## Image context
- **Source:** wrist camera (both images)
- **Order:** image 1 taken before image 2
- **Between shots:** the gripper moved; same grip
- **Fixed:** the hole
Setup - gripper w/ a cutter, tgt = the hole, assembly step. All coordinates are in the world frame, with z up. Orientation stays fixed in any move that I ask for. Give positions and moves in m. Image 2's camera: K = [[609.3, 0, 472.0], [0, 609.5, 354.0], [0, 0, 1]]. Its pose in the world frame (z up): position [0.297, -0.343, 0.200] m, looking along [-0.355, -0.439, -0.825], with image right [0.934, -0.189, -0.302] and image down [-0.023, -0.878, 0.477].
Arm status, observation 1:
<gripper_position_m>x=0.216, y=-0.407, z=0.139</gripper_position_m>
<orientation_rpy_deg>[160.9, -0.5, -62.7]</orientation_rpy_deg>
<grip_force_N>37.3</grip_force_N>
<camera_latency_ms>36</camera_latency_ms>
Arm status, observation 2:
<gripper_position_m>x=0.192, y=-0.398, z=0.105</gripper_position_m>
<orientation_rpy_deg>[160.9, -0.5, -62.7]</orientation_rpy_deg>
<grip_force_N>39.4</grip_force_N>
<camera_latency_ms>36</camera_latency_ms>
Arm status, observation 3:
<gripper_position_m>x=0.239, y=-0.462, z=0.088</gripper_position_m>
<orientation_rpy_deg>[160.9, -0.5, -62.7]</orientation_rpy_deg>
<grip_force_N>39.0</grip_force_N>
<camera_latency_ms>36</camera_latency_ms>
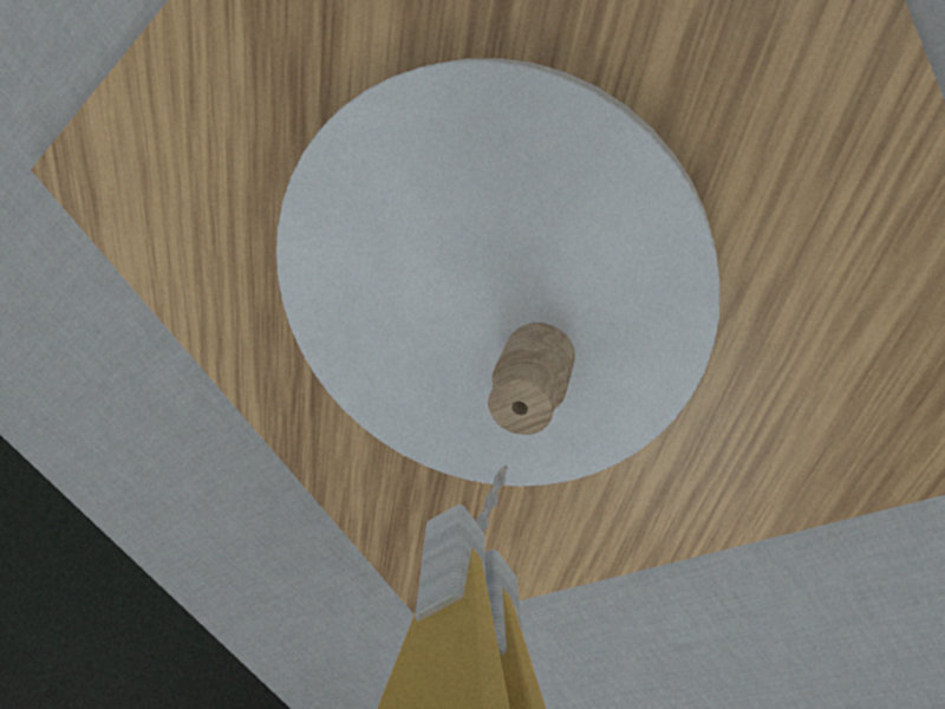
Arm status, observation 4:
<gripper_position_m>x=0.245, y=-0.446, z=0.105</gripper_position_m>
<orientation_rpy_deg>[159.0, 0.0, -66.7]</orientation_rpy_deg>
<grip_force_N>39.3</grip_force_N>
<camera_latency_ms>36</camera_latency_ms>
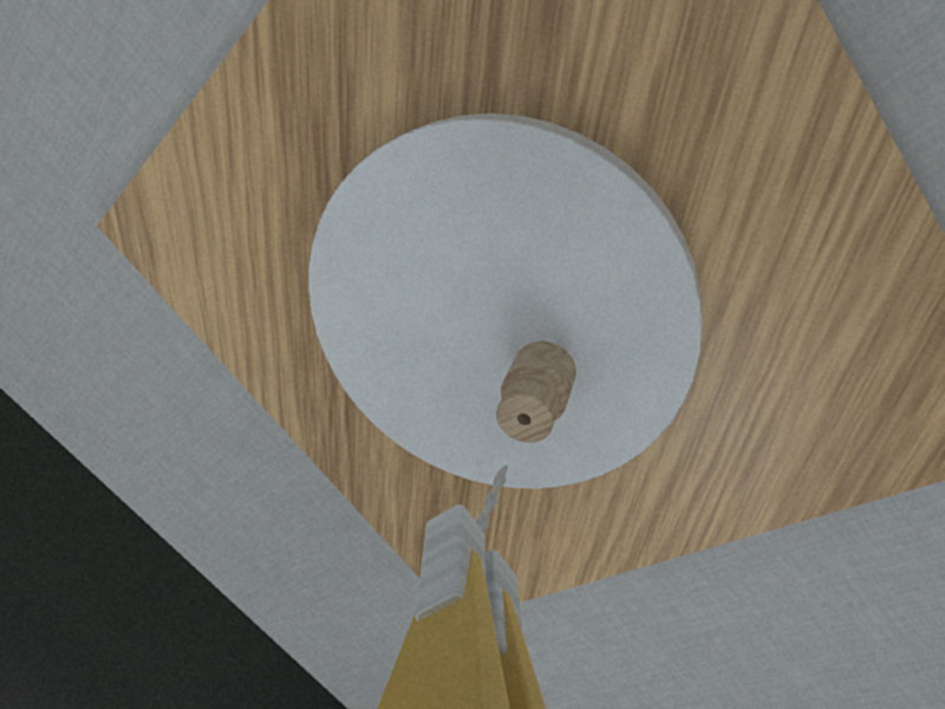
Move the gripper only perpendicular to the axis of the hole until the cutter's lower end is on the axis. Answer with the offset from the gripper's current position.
x=0.000, y=0.000, z=0.000
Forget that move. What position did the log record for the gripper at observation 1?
x=0.216, y=-0.407, z=0.139
